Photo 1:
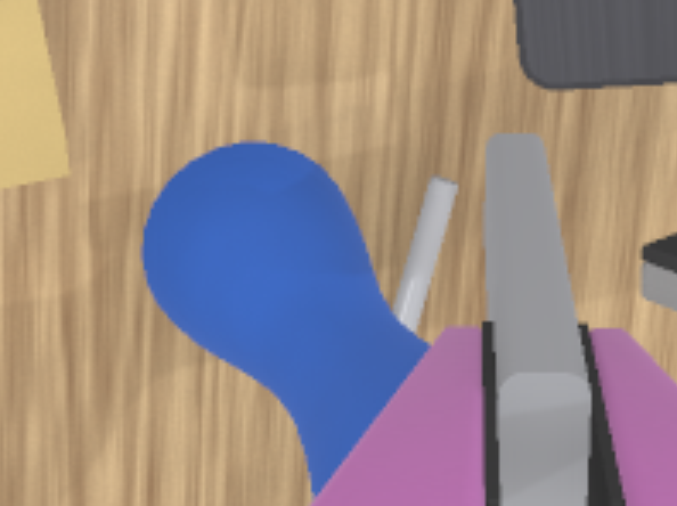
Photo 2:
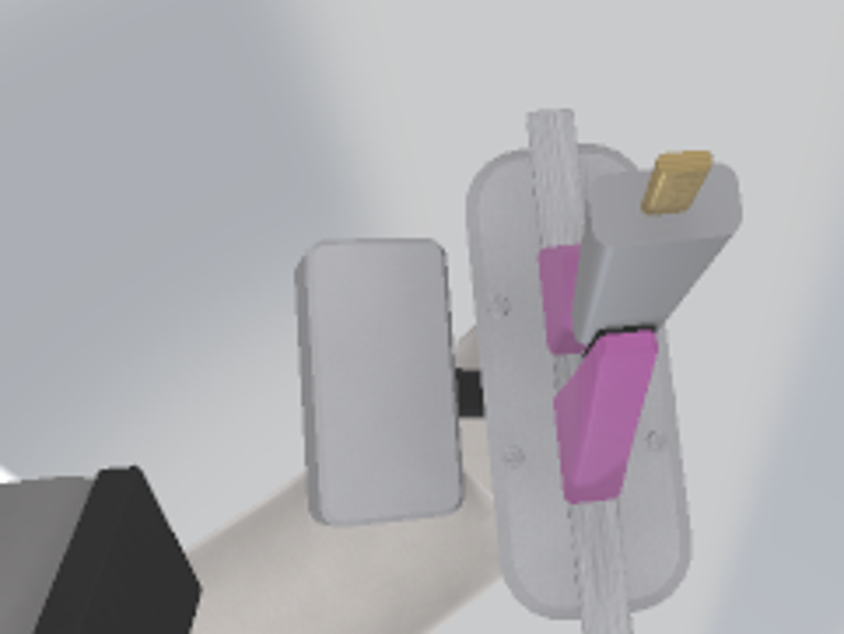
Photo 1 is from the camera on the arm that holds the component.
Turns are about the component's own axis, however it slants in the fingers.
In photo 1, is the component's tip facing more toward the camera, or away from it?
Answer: Away

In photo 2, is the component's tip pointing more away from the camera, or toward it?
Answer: Toward
